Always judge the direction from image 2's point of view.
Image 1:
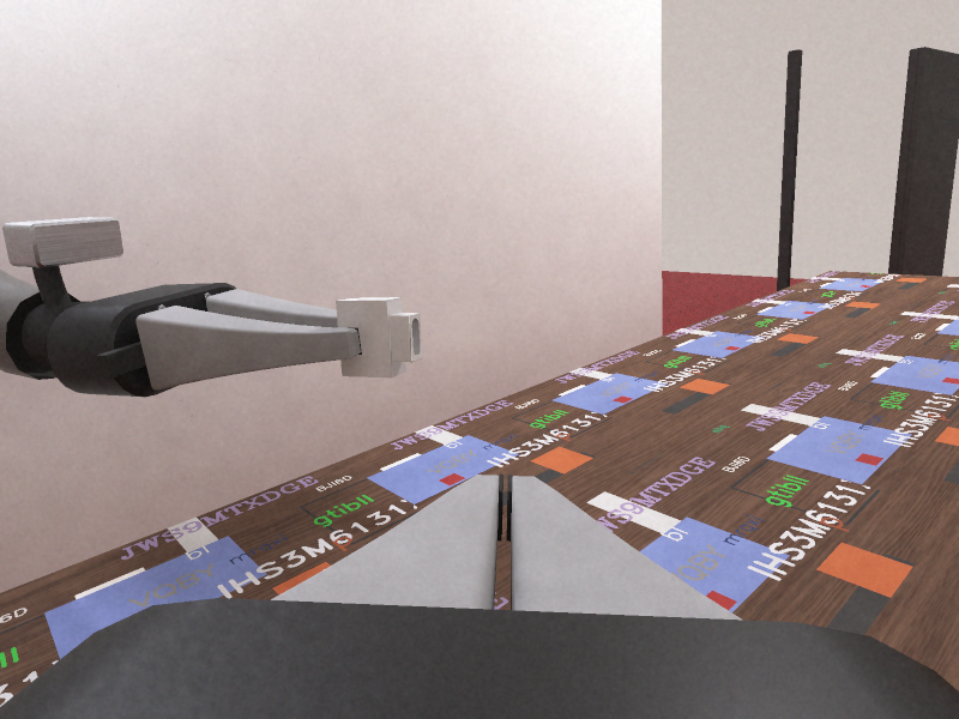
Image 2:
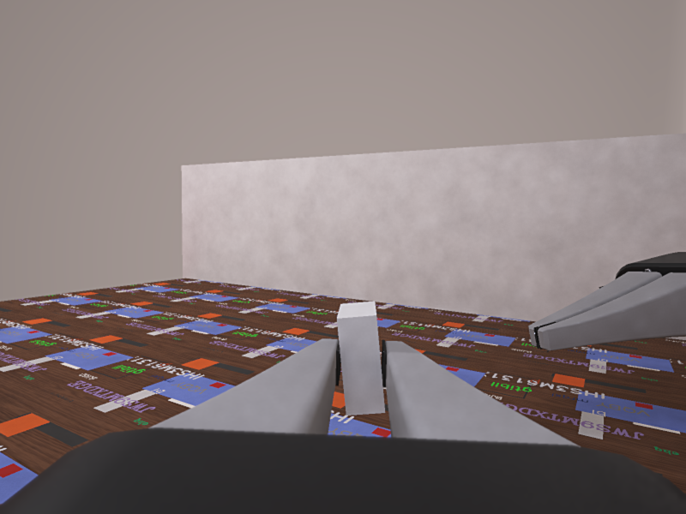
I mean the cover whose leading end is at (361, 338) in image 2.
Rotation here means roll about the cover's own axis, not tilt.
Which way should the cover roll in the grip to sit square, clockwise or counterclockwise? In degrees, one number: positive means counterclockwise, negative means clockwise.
-7
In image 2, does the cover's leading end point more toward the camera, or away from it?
Away
